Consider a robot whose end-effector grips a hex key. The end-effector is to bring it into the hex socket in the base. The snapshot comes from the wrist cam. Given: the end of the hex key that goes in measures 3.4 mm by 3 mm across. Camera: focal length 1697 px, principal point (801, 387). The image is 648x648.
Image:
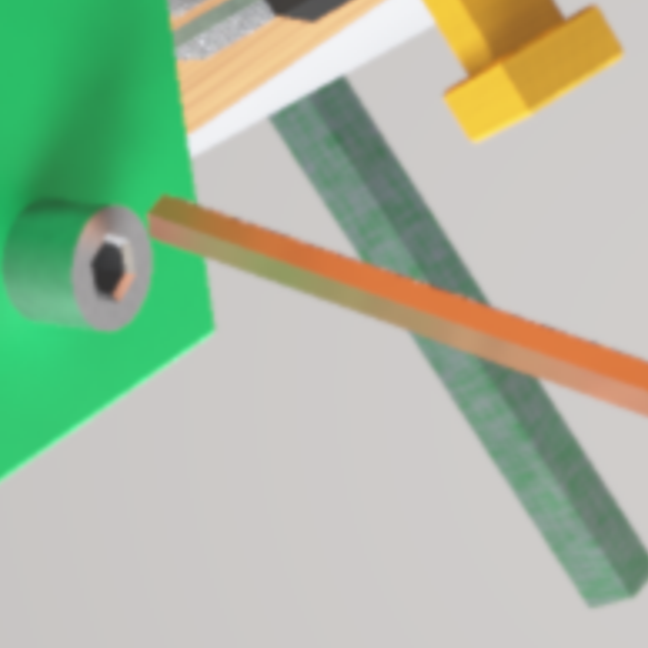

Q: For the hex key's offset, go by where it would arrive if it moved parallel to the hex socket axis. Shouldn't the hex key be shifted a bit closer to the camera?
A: Yes
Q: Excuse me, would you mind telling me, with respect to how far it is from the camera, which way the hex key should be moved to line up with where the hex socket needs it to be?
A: Nearer the camera
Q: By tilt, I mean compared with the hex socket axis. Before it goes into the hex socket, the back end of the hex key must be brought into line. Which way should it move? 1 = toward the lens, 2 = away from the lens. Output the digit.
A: 2
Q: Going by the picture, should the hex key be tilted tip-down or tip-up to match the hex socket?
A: tip-down
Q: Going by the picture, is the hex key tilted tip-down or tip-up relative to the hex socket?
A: tip-up
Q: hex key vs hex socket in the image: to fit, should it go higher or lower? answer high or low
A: low
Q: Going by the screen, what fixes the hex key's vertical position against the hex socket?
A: Bring it lower
